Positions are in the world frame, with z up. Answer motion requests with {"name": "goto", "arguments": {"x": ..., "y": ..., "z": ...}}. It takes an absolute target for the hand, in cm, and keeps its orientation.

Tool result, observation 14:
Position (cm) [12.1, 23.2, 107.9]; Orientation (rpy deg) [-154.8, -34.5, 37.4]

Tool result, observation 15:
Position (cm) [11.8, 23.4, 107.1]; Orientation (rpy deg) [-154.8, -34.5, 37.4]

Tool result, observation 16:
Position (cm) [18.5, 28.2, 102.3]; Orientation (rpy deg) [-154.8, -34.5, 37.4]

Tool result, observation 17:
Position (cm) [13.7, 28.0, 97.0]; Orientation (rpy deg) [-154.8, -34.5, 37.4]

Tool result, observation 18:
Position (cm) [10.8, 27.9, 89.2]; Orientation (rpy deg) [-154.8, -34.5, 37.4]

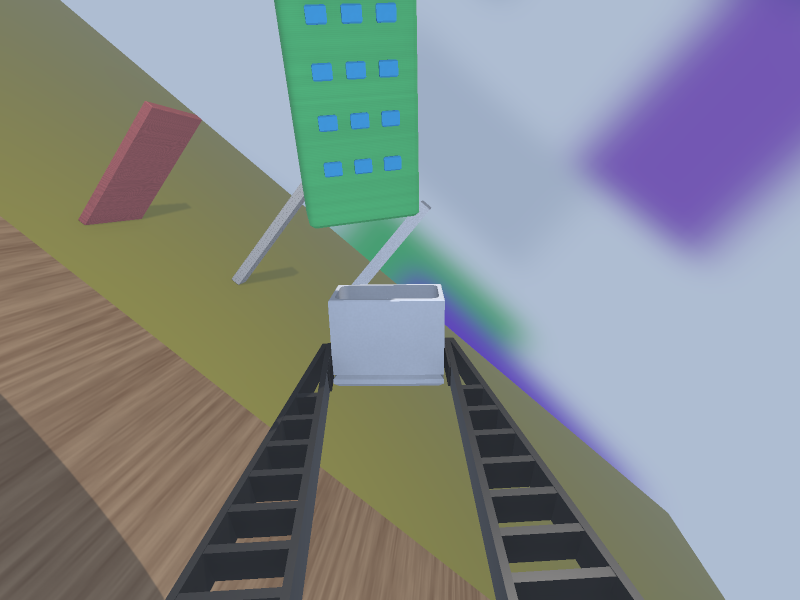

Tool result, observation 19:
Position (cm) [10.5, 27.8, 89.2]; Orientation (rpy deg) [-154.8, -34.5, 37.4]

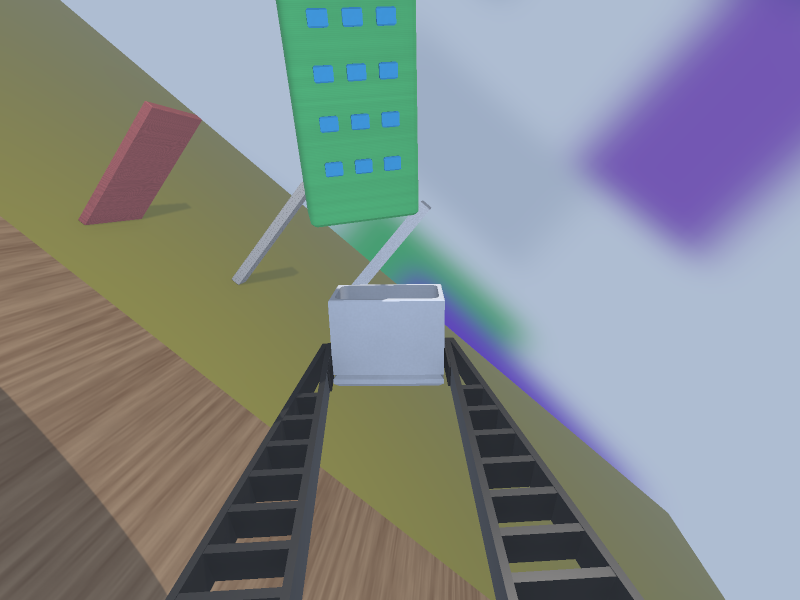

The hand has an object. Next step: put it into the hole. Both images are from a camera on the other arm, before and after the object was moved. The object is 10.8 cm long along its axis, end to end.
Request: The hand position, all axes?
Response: [10.5, 27.8, 89.2]
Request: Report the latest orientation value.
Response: [-154.8, -34.5, 37.4]
